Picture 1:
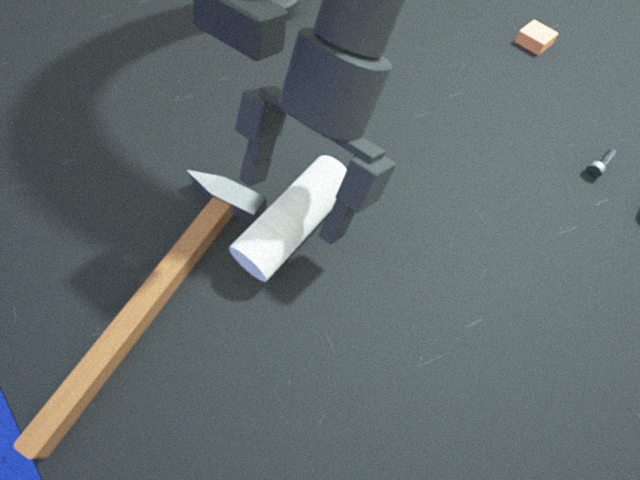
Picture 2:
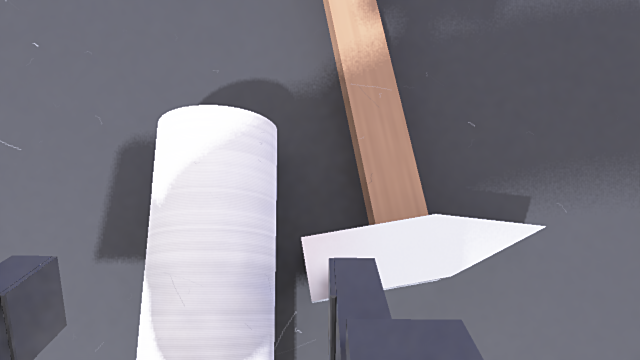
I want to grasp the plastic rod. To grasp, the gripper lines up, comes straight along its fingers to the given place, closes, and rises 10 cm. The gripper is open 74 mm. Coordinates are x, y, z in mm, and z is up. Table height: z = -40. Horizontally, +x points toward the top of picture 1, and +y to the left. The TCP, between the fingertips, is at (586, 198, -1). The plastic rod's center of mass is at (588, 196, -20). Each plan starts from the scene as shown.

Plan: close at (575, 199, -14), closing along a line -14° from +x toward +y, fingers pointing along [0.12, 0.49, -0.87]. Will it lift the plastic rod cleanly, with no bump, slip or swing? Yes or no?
No

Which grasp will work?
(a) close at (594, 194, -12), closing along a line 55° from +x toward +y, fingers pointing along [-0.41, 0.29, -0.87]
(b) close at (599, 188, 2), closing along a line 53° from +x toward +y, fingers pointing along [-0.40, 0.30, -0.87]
(a)

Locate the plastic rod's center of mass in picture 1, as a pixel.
(293, 216)
